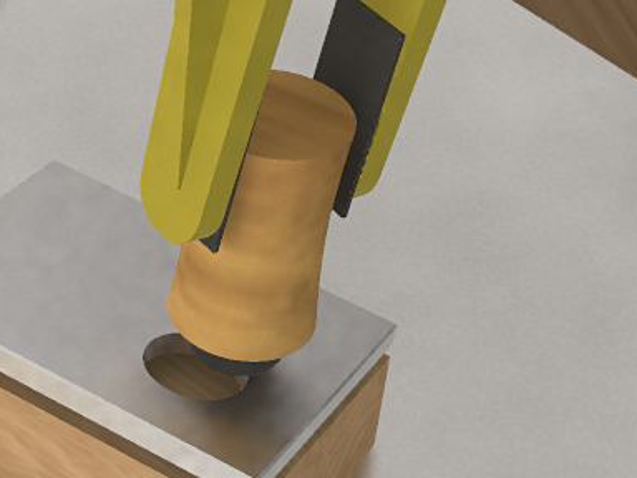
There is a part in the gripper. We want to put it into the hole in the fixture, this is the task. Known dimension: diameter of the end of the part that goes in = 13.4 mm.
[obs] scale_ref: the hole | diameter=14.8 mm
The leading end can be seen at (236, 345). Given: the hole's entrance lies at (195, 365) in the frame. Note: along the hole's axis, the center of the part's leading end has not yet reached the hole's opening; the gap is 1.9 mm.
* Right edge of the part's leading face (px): (281, 354)
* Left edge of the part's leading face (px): (191, 335)
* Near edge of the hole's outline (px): (186, 397)
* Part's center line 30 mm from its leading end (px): (266, 170)
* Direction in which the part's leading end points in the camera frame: [-0.10, 0.80, 0.59]
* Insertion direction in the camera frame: [-0.18, 0.83, 0.53]
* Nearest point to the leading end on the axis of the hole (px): (198, 354)
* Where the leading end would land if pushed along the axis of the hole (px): (233, 356)

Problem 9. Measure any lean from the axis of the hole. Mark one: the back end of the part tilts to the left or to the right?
left

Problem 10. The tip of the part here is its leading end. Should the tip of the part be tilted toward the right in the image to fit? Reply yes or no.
no

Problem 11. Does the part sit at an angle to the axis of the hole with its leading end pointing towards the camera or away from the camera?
Away

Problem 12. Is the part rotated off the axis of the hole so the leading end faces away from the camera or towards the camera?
Away

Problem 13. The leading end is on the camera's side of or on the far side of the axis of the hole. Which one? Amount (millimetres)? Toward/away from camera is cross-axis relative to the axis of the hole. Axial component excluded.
Far side, 4.4 mm
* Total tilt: 6 deg
